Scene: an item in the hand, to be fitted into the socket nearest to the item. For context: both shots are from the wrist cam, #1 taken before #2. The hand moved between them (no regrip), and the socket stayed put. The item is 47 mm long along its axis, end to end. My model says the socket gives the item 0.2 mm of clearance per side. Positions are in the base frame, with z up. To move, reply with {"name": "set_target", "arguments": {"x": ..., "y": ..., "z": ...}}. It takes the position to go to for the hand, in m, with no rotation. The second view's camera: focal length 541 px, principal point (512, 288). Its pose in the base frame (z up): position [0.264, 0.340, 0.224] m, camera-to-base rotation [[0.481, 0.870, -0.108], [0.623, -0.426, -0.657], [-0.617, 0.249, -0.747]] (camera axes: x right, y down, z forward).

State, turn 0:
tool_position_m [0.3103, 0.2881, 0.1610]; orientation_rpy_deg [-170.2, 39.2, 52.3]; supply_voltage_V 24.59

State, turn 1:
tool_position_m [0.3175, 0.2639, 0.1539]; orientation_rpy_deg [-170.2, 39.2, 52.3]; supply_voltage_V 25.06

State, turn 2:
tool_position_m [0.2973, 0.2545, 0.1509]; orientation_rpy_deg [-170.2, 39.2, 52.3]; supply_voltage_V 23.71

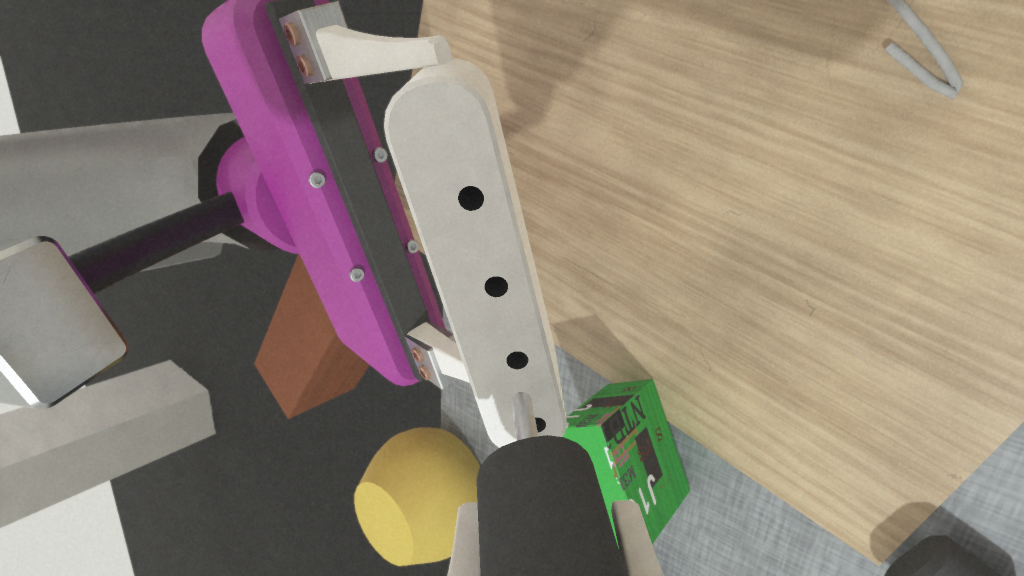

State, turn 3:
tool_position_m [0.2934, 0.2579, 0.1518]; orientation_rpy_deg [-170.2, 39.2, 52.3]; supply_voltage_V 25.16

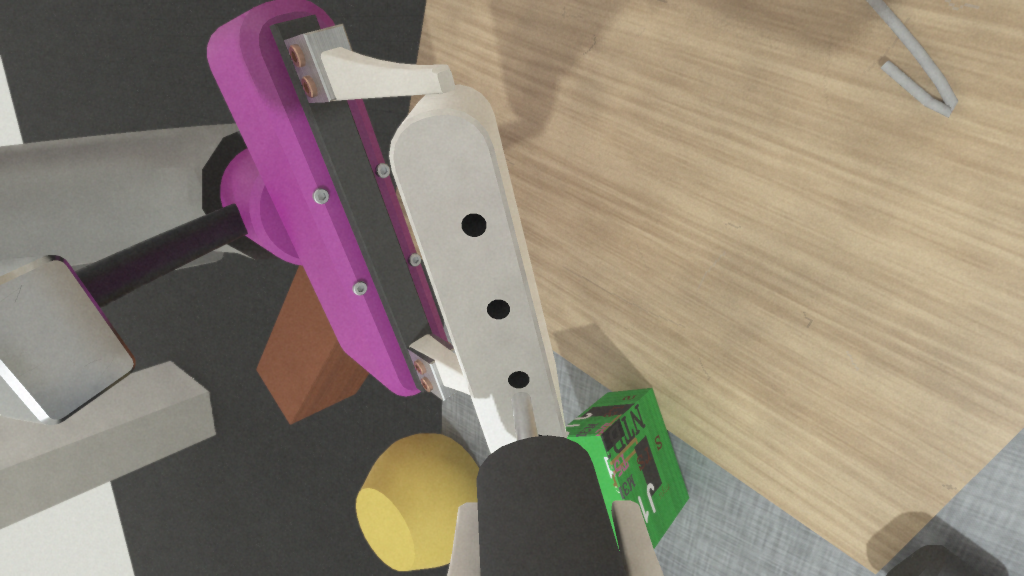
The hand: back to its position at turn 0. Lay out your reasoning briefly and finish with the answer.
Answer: Now at [0.2934, 0.2579, 0.1518]
Move by [0.0169, 0.0302, 0.0092]
x: 0.2934 + 0.0169 = 0.3103
y: 0.2579 + 0.0302 = 0.2881
z: 0.1518 + 0.0092 = 0.1610
Final answer: {"name": "set_target", "arguments": {"x": 0.3103, "y": 0.2881, "z": 0.1610}}
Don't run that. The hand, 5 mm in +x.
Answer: {"name": "set_target", "arguments": {"x": 0.2984, "y": 0.2579, "z": 0.1518}}
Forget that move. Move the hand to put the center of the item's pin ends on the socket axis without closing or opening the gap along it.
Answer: {"name": "set_target", "arguments": {"x": 0.2916, "y": 0.2593, "z": 0.1523}}
